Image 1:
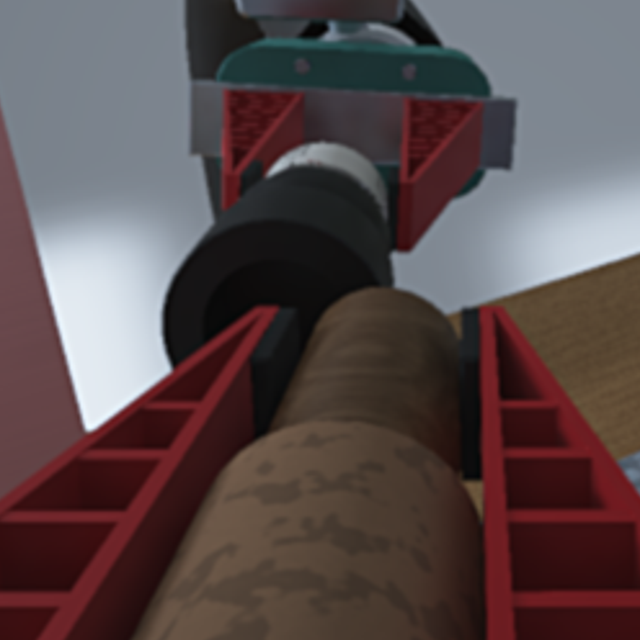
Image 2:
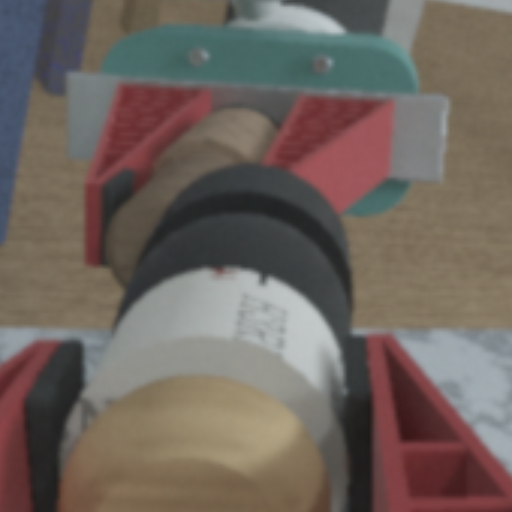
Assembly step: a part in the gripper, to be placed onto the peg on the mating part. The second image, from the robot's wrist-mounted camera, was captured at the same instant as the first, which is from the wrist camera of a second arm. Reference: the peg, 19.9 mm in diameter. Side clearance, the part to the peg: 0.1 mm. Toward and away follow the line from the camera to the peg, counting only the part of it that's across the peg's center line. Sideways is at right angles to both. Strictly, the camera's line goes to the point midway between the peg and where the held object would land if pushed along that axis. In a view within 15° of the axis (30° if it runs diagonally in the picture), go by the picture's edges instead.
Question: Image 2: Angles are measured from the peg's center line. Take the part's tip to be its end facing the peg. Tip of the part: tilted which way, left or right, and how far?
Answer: 4° to the left
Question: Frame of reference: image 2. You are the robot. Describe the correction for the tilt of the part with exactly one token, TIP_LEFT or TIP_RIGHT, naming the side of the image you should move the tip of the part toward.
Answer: TIP_RIGHT
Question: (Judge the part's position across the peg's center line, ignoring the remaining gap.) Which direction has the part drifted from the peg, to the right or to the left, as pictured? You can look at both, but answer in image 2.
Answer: It has drifted to the right.
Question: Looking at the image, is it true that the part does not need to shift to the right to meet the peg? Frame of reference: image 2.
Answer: Yes
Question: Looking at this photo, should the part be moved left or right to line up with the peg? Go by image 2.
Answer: It should be moved left.
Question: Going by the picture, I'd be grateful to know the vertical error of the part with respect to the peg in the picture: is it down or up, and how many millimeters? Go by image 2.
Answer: Up, 0.6 mm
